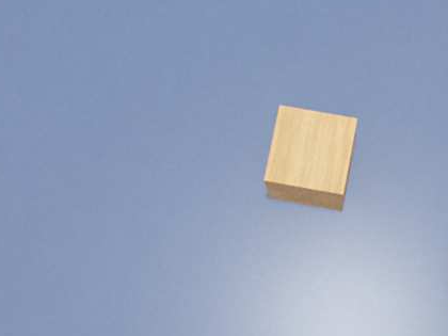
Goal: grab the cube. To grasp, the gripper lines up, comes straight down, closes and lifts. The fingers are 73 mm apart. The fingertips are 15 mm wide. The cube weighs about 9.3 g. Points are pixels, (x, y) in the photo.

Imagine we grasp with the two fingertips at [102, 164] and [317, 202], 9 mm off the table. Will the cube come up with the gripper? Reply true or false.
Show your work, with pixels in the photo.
Way in: a finger hits the cube at [326, 171].
Answer: false
